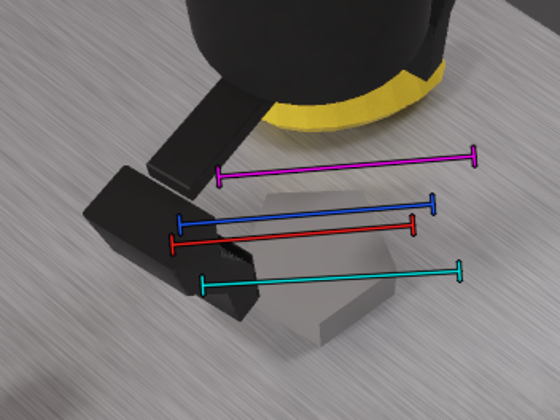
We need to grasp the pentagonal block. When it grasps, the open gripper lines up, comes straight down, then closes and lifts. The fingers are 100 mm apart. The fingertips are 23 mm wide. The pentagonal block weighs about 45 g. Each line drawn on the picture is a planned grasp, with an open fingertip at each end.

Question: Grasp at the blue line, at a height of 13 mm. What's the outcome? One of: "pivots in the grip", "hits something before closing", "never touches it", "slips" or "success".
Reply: success
